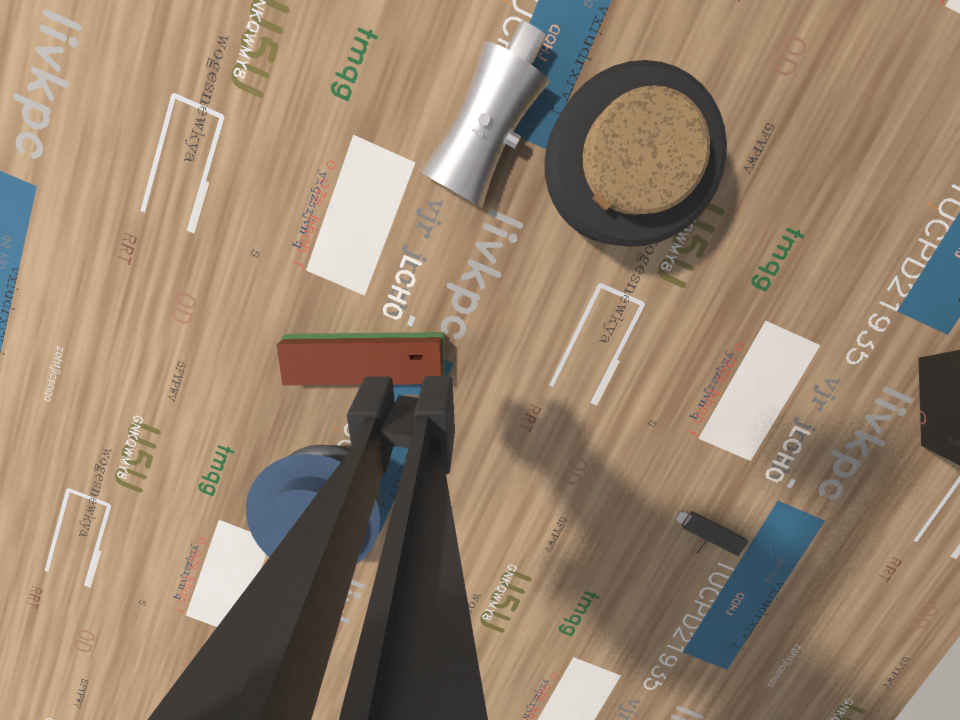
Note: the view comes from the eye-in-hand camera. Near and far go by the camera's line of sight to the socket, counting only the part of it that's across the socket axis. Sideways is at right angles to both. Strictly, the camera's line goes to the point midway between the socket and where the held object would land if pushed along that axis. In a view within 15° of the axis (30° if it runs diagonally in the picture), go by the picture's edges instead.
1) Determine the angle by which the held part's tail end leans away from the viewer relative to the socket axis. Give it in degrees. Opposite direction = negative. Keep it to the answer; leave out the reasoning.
-4
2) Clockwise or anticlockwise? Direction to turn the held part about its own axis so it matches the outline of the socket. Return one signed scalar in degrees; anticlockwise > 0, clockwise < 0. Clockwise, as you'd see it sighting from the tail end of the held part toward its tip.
9
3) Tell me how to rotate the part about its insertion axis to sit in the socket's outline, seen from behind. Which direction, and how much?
Counterclockwise, 9 degrees
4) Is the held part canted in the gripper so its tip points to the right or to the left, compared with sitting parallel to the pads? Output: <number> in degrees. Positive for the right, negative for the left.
-1
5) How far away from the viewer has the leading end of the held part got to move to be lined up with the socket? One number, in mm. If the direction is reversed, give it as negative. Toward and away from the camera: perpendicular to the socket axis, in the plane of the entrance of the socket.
6.8
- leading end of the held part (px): (414, 396)
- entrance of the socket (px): (416, 357)
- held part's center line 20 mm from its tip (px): (404, 419)
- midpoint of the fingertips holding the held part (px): (410, 405)
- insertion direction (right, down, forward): [0.02, -0.31, 0.95]
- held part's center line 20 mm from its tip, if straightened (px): (404, 423)
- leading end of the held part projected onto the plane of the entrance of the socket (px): (432, 347)
